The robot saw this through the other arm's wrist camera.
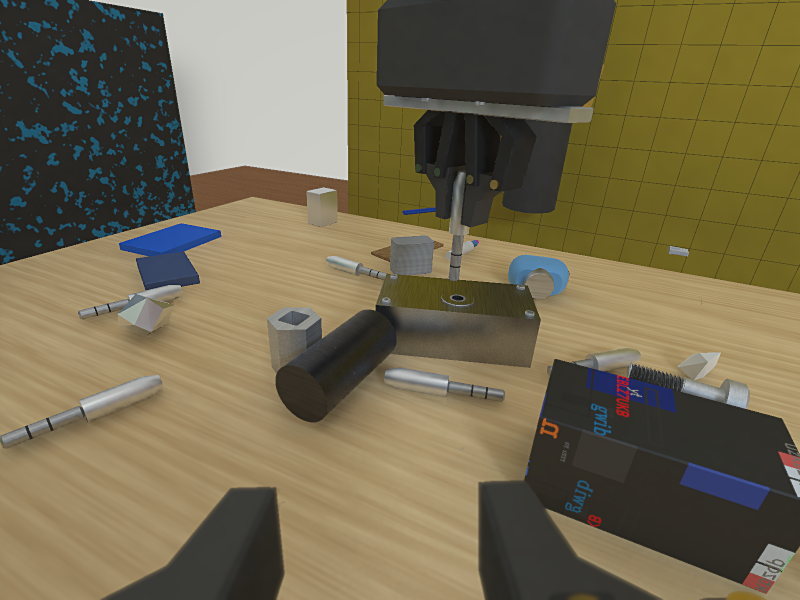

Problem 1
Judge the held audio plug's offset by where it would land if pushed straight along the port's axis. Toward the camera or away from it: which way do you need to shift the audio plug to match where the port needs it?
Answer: Toward
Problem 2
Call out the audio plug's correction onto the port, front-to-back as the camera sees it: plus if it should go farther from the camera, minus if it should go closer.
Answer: -3.8 mm
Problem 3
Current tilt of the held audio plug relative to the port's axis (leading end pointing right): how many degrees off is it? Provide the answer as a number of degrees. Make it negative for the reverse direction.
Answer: 0
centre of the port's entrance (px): (457, 298)
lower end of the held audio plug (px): (453, 279)
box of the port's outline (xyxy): [451, 295, 463, 300]
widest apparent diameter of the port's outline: 12 px
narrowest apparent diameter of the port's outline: 5 px
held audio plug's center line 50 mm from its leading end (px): (462, 197)
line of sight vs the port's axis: 65 degrees
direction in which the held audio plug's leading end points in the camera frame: [-0.04, 0.90, 0.44]
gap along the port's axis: 1.02 cm
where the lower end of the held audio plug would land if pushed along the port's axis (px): (451, 294)
